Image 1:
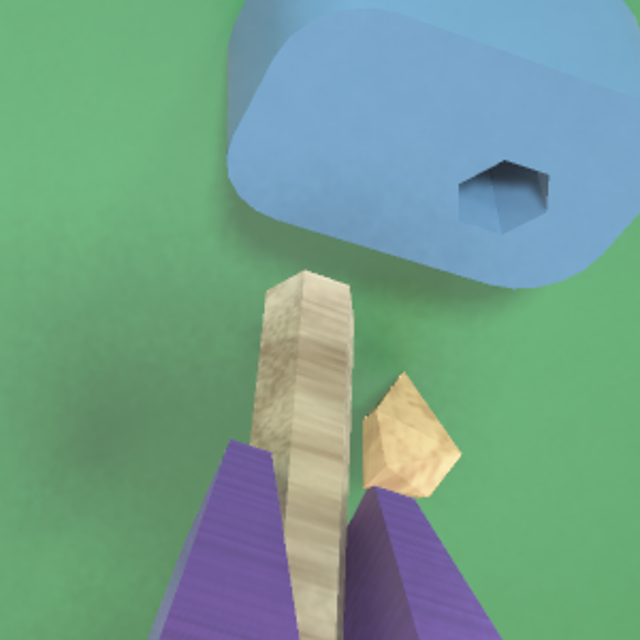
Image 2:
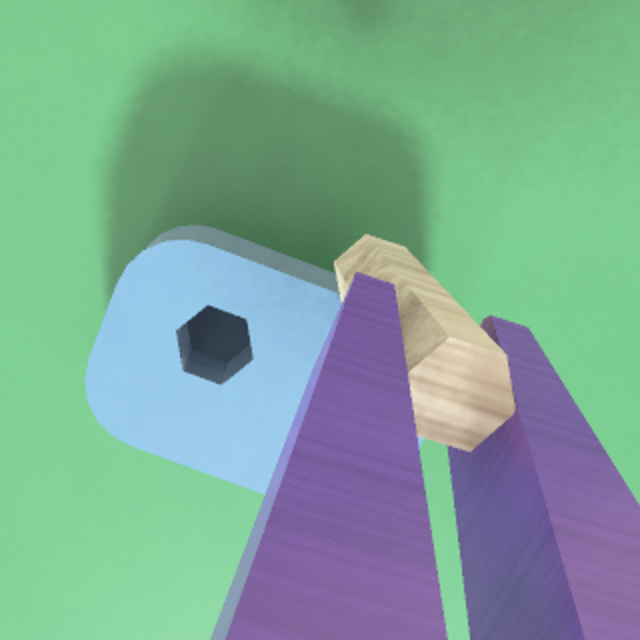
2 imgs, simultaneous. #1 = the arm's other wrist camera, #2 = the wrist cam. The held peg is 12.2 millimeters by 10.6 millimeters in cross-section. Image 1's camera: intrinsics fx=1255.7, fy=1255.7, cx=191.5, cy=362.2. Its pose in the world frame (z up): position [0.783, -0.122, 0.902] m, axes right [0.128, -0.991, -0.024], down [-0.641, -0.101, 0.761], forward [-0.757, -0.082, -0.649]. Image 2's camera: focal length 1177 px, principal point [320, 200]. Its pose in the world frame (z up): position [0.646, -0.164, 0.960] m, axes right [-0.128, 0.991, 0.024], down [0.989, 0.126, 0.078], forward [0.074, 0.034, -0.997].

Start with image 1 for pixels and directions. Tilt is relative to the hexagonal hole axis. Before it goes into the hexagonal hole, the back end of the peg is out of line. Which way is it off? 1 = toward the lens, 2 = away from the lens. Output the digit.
1
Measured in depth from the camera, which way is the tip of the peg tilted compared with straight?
Away from the camera
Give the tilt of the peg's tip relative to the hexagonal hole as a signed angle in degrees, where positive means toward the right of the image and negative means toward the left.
+4°
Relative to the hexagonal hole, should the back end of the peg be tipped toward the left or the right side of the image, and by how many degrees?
Toward the right side, 4 degrees
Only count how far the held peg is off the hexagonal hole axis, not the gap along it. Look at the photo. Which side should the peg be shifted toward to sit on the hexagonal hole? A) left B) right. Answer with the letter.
B
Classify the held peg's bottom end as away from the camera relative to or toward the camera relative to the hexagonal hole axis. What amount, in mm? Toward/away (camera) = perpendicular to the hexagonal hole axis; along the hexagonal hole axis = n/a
Away, 6.6 mm
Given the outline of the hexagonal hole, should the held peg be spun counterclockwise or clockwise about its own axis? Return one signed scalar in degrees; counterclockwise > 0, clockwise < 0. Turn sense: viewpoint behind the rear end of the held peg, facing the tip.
-2
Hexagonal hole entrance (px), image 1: [503, 198]
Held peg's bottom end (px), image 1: [310, 306]
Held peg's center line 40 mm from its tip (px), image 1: [292, 559]
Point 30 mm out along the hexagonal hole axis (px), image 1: [540, 383]
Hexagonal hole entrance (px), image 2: [214, 345]
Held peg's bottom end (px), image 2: [373, 274]
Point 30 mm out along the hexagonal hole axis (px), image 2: [199, 392]
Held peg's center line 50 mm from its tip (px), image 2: [449, 380]
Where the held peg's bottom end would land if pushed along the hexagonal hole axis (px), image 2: [369, 267]
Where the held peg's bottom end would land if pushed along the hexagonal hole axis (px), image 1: [308, 262]
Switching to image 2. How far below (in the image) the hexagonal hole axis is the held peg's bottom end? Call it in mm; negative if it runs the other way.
-11.8
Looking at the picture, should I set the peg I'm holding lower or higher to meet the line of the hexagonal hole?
lower
